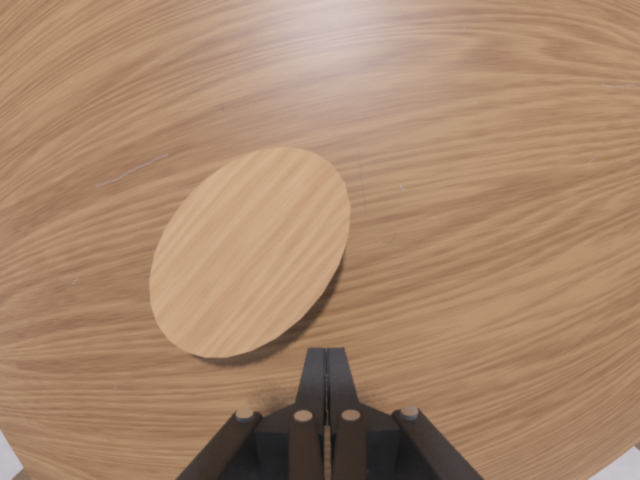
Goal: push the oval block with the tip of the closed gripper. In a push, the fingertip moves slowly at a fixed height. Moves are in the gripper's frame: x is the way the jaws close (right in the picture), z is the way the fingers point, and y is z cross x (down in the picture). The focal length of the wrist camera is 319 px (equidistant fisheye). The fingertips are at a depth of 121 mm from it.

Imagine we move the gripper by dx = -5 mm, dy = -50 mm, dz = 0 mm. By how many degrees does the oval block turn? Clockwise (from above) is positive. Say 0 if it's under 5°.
-32
